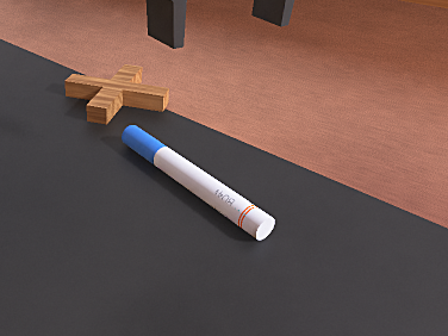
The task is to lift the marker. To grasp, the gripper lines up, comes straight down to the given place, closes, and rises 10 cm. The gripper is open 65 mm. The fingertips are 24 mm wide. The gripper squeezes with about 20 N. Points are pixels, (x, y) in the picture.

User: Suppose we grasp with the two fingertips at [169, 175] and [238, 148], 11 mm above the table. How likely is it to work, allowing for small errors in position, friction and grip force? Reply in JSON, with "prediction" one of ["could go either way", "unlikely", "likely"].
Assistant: {"prediction": "could go either way"}
